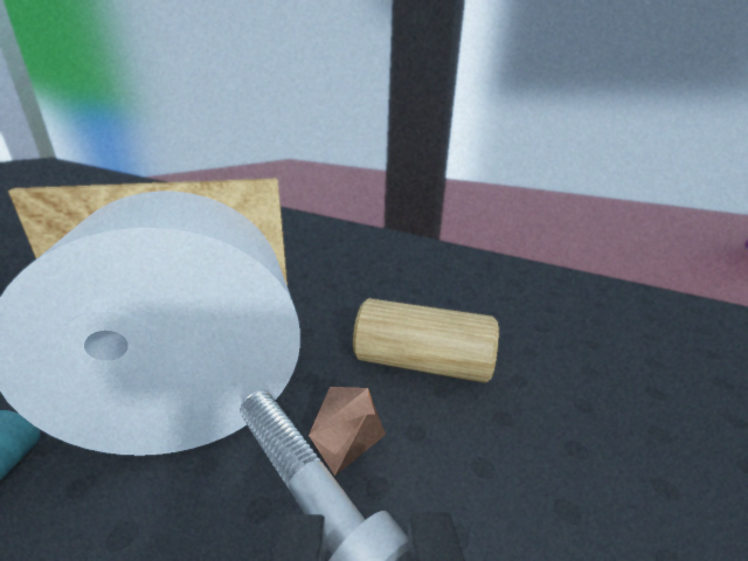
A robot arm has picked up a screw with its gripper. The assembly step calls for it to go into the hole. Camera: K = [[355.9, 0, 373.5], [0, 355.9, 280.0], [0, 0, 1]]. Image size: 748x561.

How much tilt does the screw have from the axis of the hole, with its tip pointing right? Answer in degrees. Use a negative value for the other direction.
-21
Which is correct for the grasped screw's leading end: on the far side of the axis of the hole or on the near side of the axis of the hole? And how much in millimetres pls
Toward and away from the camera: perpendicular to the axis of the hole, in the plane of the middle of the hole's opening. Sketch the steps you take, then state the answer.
Tip at (254, 402), hole at (106, 345)
Gap along the axis ≈ 21.0 mm
Pushed straight in, it lands at (250, 360)
Its miss has a component of 9.4 px to the far side
Scale that way ≈ 2.62 px/mm
Offset = 9.4 / 2.62 = 3.6 mm
So: 3.6 mm to the far side
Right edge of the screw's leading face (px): (269, 398)
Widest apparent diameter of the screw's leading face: 35 px
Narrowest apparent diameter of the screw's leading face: 20 px
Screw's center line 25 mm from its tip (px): (298, 465)
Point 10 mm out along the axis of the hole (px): (96, 366)
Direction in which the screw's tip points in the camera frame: [-0.66, -0.43, 0.62]
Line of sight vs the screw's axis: 51 degrees
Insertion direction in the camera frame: [-0.36, -0.41, 0.84]
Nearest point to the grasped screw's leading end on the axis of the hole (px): (83, 394)
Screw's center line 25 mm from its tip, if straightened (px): (262, 475)
